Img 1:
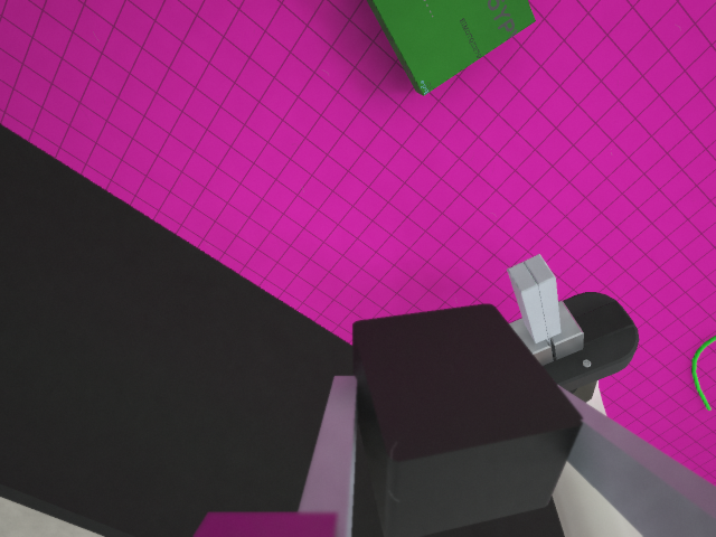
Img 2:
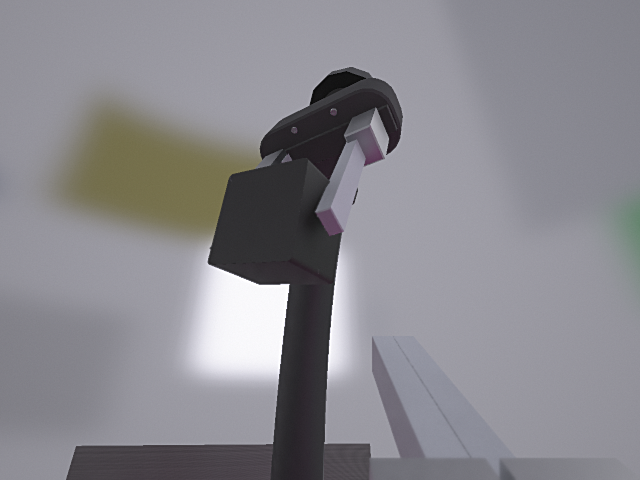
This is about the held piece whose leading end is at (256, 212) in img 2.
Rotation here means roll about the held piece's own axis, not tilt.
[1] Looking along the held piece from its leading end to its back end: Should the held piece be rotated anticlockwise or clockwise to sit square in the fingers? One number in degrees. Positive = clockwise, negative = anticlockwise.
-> -11.7
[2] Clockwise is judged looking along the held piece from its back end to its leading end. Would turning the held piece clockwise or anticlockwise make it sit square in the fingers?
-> Clockwise
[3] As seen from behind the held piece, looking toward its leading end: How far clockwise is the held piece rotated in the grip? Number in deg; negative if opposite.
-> -11.7
